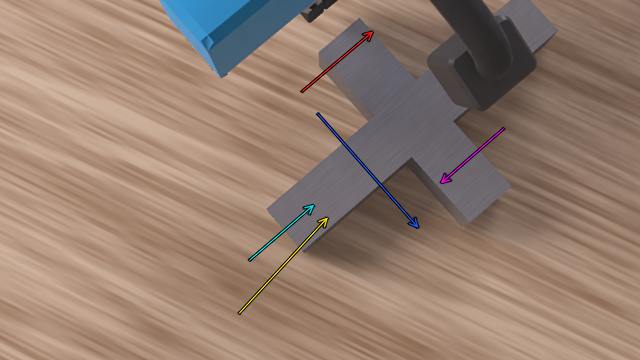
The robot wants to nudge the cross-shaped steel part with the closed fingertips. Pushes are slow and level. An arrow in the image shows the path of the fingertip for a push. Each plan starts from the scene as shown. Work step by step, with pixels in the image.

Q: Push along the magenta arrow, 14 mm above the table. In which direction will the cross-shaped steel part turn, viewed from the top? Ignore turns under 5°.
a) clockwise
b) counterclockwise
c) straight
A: Center of mass: [411, 123]
Path: [503, 128] to [441, 182]
Looking along the push, its line passes 32 mm left of the center of mass.
Pushing on the left turns it clockwise.
Answer: a

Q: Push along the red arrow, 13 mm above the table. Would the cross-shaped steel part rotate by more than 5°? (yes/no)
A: Center of mass: [411, 123]
Path: [302, 91] to [372, 32]
Looking along the push, its line passes 49 mm left of the center of mass.
Pushing on the left turns it clockwise.
Answer: yes
